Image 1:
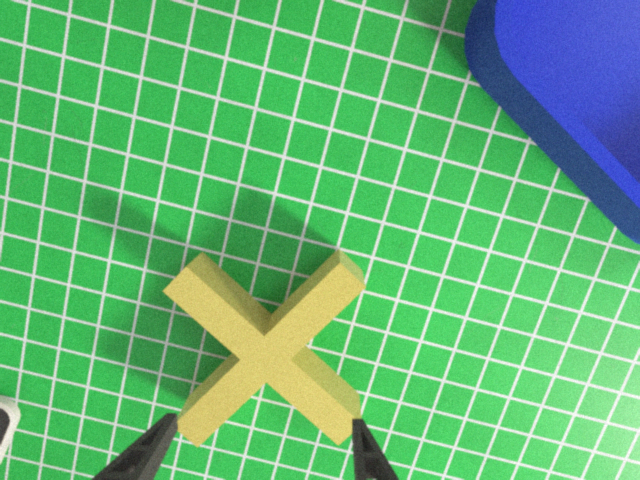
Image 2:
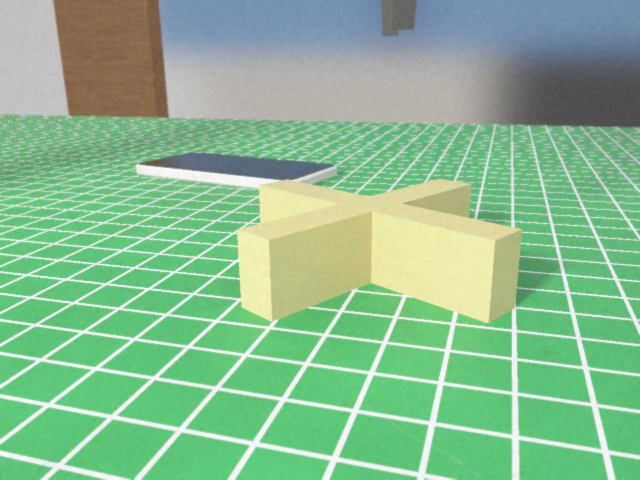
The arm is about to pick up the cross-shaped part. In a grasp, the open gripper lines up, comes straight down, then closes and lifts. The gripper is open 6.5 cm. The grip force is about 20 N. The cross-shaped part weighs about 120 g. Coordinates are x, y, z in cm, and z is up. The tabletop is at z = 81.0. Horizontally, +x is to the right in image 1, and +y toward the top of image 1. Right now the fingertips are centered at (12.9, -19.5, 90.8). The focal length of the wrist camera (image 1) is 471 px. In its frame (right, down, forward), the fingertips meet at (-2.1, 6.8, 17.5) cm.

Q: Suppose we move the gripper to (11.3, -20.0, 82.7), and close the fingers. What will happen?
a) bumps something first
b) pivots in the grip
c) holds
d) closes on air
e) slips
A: c

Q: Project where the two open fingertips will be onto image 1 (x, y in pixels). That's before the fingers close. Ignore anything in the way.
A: (195, 341) and (315, 344)
